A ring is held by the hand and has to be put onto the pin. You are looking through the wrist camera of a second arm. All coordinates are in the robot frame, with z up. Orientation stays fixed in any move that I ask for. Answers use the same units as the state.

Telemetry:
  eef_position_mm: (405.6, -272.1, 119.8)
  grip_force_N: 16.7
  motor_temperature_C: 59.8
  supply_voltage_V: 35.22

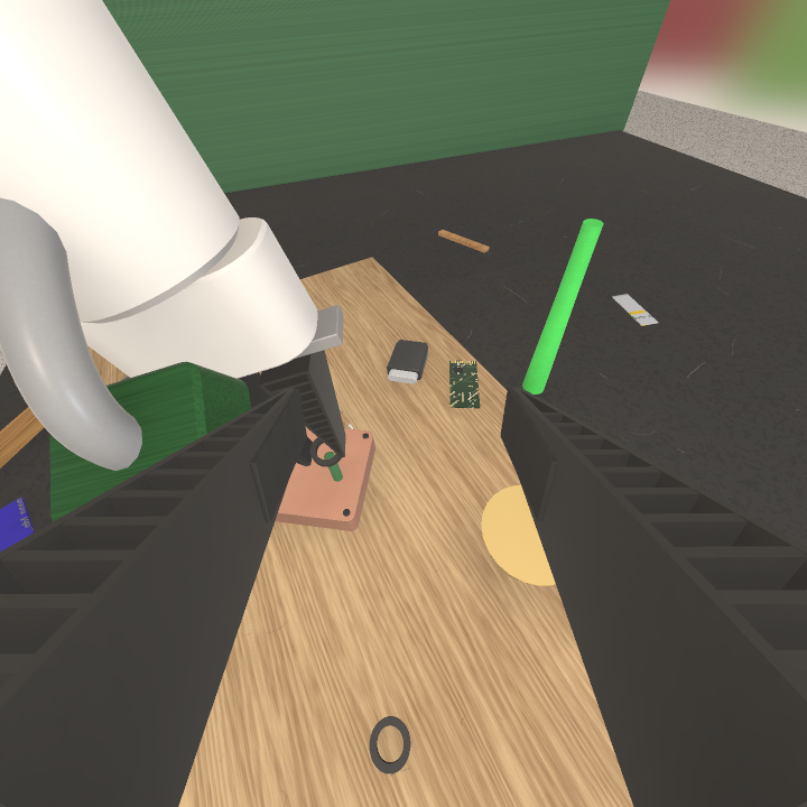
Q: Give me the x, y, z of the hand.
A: (405.6, -272.1, 119.8)

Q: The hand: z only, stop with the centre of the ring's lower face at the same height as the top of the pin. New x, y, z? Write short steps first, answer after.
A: Now at (405.6, -272.1, 119.8)
Move by (0.0, 0.0, -3.7)
x: 405.6 + 0.0 = 405.6
y: -272.1 + 0.0 = -272.1
z: 119.8 - 3.7 = 116.1
Answer: (405.6, -272.1, 116.1)

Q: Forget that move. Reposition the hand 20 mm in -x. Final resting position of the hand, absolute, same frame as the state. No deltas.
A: (385.6, -272.1, 119.8)
